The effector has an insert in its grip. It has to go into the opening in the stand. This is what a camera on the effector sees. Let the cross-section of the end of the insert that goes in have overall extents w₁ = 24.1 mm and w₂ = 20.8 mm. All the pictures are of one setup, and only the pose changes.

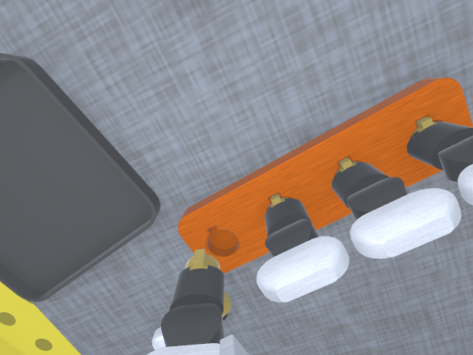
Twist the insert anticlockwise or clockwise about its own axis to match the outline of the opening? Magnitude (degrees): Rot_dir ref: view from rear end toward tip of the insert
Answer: 26 degrees anticlockwise

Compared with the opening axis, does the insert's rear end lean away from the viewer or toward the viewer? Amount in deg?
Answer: 0 degrees

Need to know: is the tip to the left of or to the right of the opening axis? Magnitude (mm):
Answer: 9.7 mm left

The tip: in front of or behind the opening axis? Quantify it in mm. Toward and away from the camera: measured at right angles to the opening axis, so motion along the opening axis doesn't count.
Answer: 2.4 mm behind

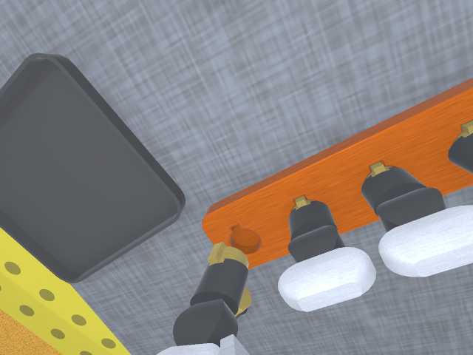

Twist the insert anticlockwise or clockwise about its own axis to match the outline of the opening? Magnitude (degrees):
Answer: 0 degrees

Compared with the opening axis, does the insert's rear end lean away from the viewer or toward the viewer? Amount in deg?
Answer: 6 degrees away

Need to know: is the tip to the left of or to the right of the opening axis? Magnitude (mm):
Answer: 6.5 mm left

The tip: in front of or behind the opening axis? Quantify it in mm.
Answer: 7.5 mm in front
